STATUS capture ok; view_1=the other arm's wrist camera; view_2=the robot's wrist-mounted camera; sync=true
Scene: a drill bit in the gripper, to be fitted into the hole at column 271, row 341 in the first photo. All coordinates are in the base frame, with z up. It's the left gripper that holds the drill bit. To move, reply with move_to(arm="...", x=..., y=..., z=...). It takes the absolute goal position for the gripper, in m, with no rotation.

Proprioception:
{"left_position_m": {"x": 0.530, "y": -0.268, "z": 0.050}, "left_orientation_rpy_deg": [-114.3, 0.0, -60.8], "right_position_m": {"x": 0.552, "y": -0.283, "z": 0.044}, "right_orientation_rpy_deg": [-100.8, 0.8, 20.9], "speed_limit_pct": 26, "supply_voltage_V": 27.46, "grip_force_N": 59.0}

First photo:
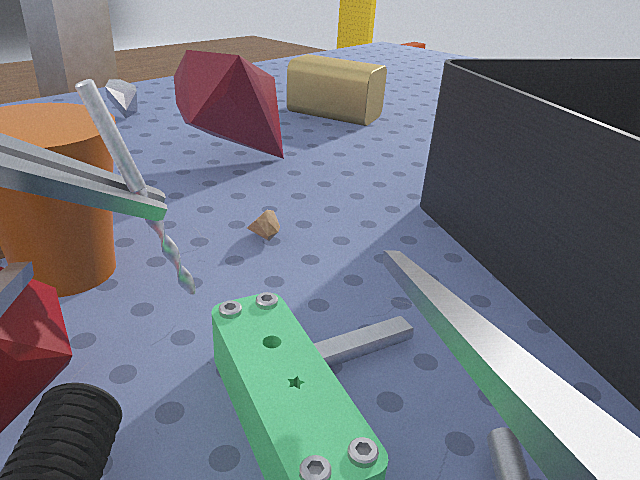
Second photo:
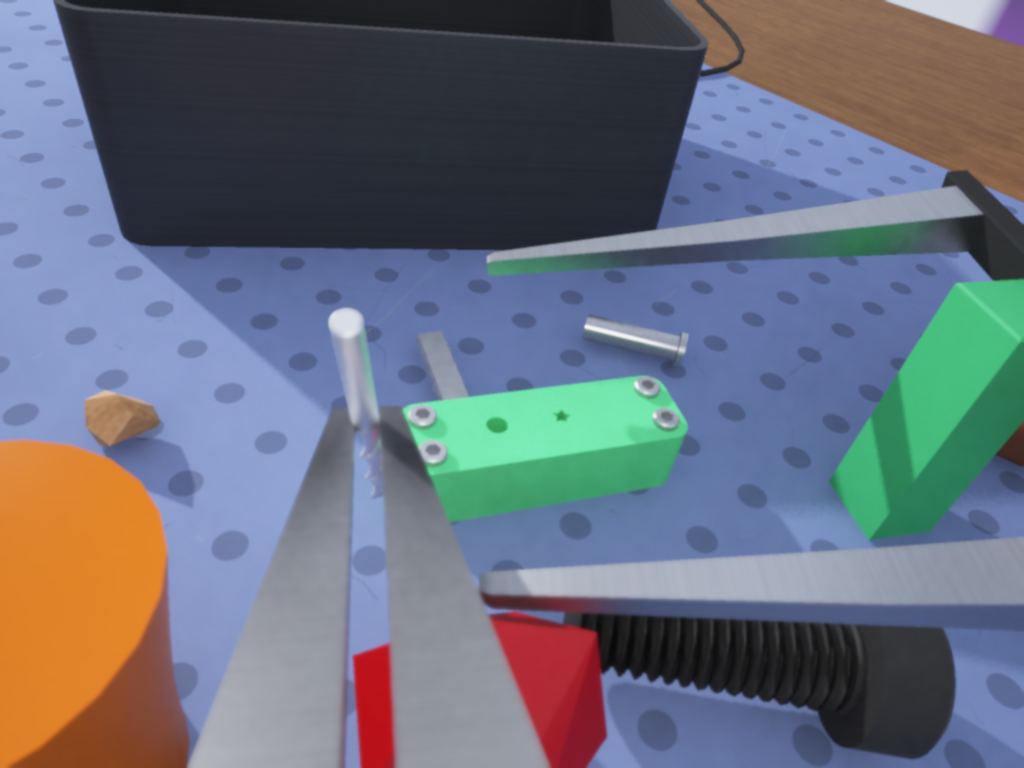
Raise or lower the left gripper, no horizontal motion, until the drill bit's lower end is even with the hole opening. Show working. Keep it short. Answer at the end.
Now at {"x": 0.530, "y": -0.268, "z": 0.050}
Move by {"x": 0.000, "y": 0.000, "z": -0.001}
x: 0.530 + 0.000 = 0.530
y: -0.268 + 0.000 = -0.268
z: 0.050 - 0.001 = 0.049
=> move_to(arm="left", x=0.530, y=-0.268, z=0.049)
